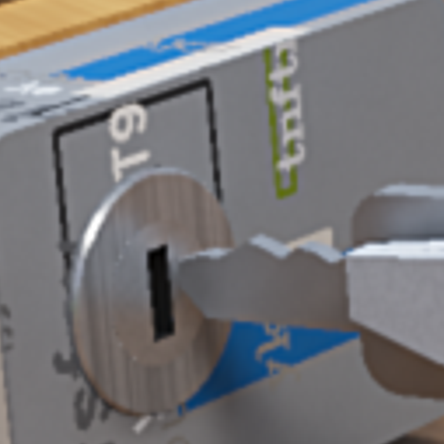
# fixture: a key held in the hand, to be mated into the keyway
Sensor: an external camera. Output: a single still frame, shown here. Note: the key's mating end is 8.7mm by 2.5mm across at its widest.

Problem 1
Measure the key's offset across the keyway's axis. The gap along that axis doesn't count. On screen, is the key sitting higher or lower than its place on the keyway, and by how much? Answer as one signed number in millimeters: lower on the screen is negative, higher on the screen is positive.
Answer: +2.6 mm

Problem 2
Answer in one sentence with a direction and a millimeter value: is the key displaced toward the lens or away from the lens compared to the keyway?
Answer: It is displaced 3.1 mm away from the lens.

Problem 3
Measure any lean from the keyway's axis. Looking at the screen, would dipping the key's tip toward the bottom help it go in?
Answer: No

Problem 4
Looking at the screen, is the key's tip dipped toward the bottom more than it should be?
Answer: Yes

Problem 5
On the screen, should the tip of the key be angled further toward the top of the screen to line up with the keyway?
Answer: Yes

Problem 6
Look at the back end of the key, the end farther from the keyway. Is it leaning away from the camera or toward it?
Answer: Away

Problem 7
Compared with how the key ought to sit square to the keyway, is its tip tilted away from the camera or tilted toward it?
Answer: Toward it
